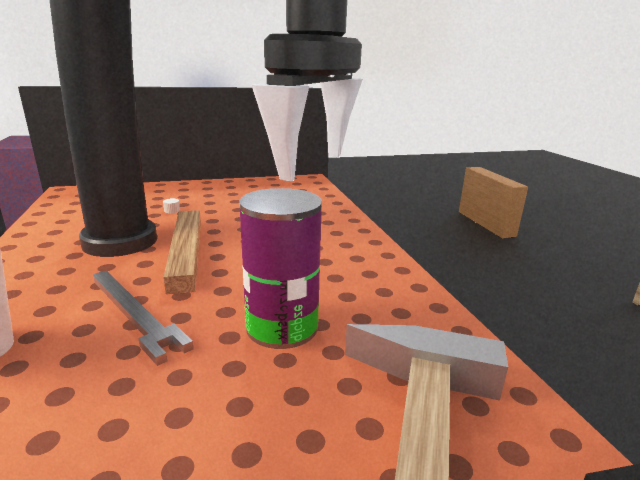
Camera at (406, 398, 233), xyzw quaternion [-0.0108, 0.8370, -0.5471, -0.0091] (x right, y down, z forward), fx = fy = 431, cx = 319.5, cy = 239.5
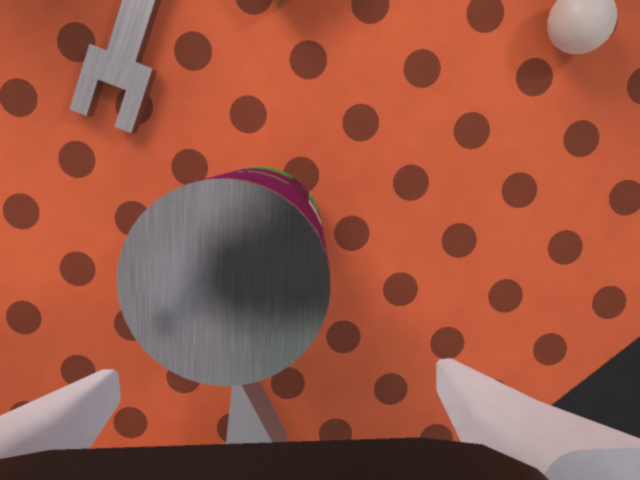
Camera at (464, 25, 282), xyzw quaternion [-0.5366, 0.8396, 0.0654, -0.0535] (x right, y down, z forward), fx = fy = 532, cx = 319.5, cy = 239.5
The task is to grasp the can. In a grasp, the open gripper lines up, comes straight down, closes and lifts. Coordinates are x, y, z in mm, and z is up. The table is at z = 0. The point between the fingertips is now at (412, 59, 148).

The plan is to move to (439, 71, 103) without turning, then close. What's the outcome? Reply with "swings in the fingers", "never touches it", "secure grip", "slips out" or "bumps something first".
secure grip
